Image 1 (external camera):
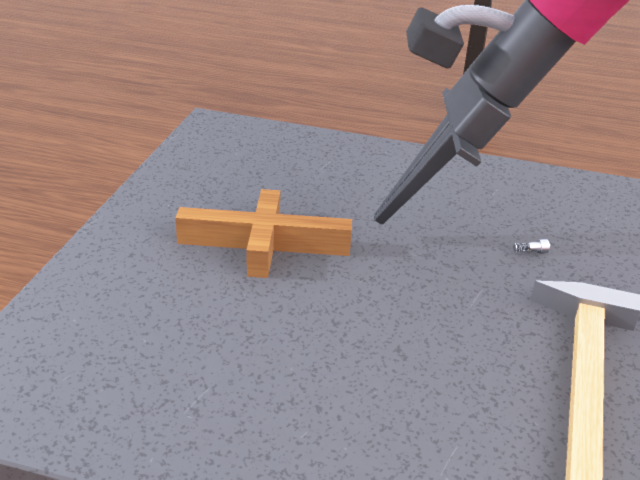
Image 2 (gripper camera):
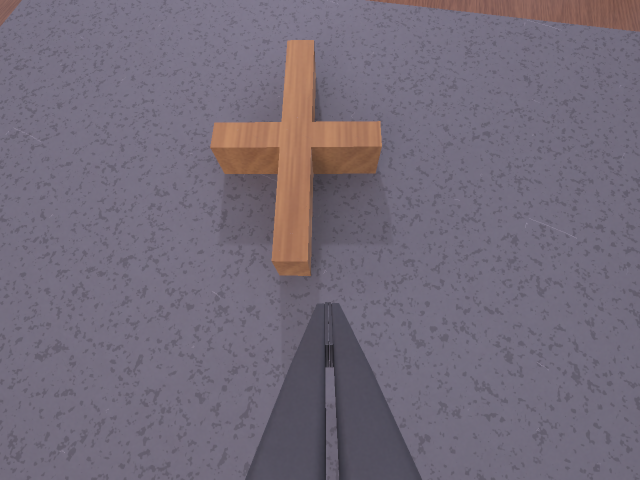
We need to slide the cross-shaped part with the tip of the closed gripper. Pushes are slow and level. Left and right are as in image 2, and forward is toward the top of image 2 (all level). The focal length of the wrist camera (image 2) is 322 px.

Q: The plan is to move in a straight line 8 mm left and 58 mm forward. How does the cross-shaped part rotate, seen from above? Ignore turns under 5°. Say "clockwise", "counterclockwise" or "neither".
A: neither

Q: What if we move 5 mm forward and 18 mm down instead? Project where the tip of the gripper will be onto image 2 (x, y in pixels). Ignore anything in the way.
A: (328, 306)

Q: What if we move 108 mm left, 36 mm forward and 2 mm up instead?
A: (121, 242)

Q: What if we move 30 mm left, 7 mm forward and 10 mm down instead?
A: (270, 301)
